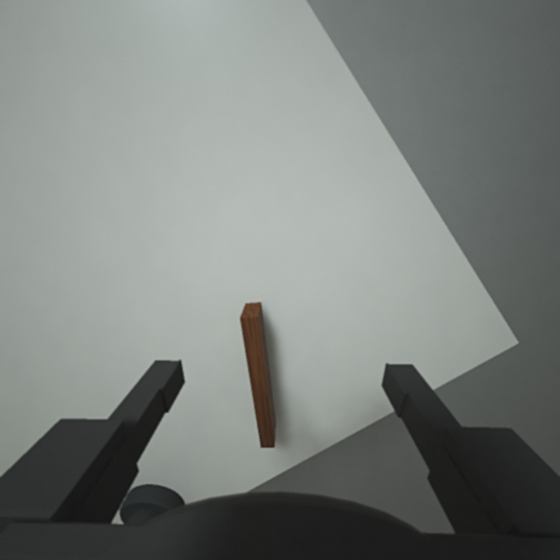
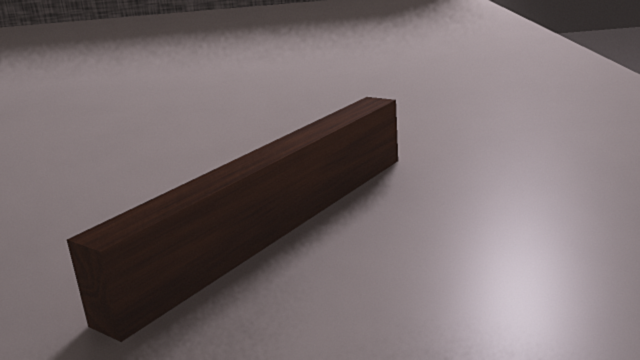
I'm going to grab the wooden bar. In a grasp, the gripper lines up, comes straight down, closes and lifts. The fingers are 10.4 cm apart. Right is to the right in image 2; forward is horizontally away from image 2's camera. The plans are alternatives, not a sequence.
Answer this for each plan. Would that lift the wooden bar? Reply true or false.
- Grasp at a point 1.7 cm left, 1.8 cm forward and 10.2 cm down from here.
false
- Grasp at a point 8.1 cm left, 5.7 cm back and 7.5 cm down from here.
false
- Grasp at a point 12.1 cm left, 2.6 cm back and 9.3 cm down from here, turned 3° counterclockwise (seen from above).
false
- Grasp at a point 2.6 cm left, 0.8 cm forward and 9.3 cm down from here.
true
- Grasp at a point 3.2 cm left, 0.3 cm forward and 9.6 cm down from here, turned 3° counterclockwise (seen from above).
true
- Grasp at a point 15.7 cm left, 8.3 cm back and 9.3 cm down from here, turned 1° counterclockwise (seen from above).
false
